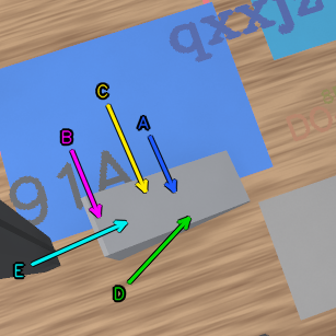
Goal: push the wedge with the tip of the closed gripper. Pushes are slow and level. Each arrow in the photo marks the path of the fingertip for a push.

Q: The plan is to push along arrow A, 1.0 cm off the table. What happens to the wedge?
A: It slides, and turns clockwise by about 25° (seen from above).
